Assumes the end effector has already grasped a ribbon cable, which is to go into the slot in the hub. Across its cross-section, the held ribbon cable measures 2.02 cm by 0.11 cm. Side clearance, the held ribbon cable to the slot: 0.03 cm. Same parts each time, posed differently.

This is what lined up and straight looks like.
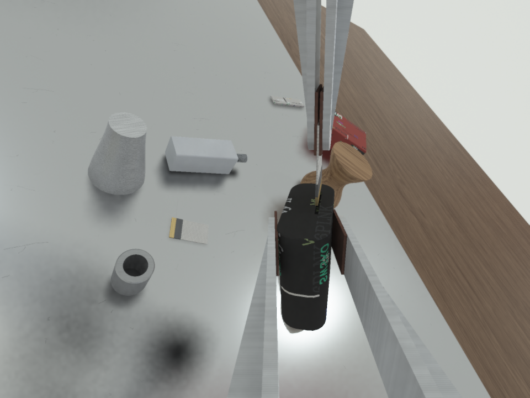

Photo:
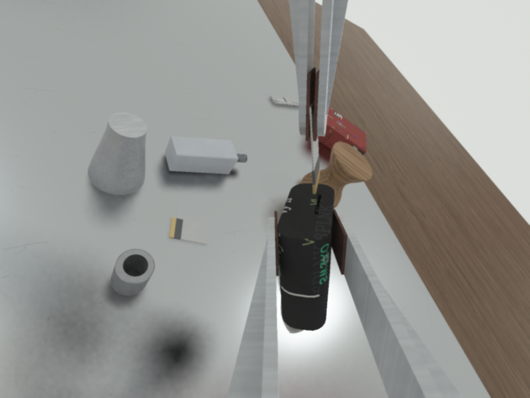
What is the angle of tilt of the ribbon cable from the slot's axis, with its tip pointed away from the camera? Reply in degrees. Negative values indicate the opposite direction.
-3
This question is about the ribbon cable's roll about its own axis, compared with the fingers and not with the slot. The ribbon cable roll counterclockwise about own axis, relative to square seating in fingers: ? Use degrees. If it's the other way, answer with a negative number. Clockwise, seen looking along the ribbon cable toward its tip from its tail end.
0
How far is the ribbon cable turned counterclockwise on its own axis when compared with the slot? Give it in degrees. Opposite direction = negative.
0
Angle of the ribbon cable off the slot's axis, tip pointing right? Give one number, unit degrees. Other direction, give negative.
3
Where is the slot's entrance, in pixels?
(318, 202)
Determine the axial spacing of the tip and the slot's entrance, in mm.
10.5 mm

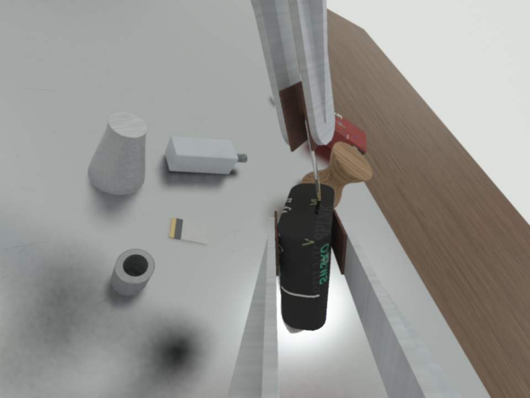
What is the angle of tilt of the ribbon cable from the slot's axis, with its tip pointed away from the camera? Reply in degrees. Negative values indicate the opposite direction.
-1
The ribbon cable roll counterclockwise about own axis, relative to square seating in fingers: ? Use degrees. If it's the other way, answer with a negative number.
25
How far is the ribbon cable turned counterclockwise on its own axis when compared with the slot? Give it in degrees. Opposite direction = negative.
7
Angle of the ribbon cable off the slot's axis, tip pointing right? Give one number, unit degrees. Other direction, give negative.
10
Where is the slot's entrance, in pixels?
(318, 202)
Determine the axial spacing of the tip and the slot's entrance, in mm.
6.3 mm

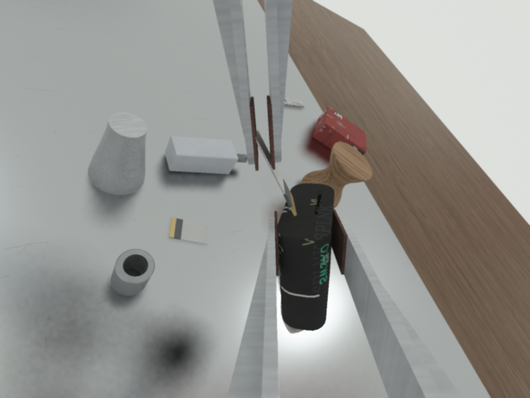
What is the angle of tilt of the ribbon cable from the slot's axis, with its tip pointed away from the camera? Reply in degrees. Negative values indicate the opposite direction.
-5
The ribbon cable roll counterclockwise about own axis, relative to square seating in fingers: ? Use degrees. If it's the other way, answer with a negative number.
-2
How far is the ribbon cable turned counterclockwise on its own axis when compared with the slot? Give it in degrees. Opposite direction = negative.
16
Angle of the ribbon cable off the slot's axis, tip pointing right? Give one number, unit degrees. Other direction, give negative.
24
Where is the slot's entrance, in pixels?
(318, 202)
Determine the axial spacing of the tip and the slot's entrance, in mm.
4.2 mm
